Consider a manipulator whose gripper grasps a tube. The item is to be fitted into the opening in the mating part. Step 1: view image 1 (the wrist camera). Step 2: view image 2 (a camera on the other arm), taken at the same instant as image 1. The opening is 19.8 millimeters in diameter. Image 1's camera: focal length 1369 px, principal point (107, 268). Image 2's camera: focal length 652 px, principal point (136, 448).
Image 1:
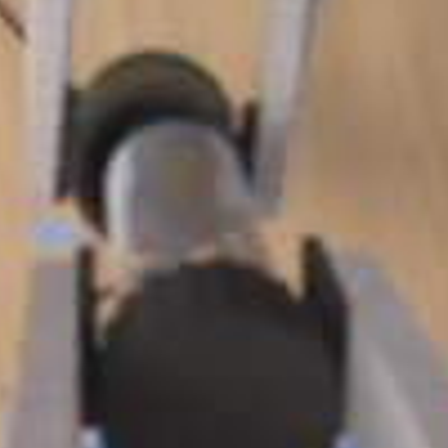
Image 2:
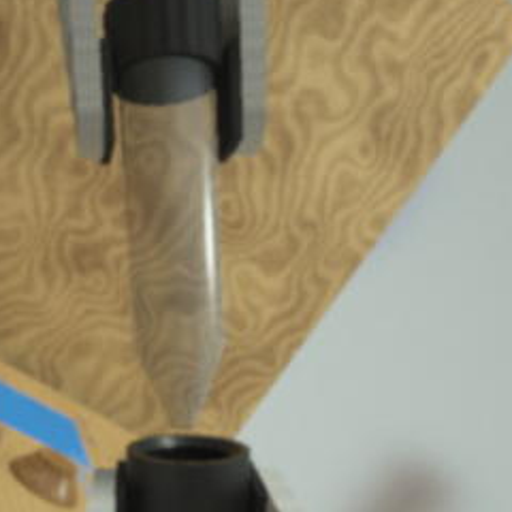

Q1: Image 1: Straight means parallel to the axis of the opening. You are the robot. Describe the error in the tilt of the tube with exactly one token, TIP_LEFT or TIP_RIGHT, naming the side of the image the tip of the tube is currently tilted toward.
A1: TIP_LEFT
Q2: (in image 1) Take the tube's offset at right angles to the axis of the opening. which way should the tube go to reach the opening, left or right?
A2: left
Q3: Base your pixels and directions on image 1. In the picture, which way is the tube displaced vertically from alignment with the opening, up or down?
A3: Up
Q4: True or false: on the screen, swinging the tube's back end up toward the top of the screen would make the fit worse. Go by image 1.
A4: False
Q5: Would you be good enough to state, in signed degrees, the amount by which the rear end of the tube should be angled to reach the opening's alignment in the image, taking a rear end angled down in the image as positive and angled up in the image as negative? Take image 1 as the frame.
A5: -9°
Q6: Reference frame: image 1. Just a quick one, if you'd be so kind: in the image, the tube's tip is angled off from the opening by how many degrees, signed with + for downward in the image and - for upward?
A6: -9°
